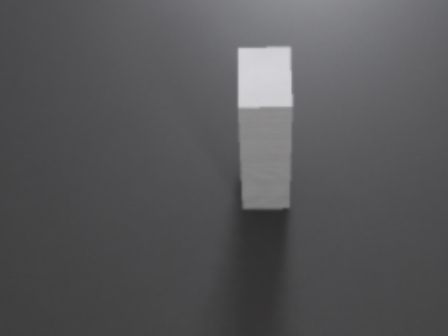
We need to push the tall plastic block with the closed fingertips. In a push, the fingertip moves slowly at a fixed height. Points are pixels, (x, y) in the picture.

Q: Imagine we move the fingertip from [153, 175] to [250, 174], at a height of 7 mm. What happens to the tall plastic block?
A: It slides along with almost no turn.
